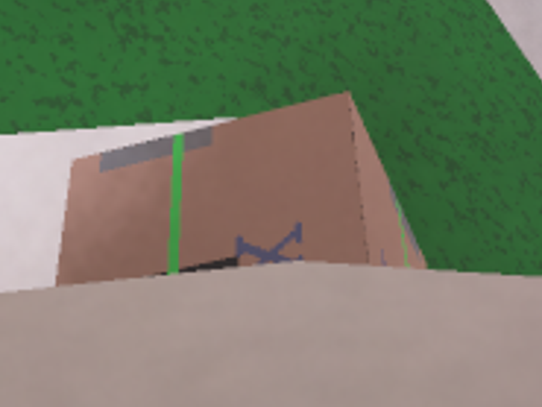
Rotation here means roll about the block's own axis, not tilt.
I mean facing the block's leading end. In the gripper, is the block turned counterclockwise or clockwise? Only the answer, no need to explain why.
Clockwise

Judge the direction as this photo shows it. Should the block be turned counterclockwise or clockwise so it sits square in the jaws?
Clockwise
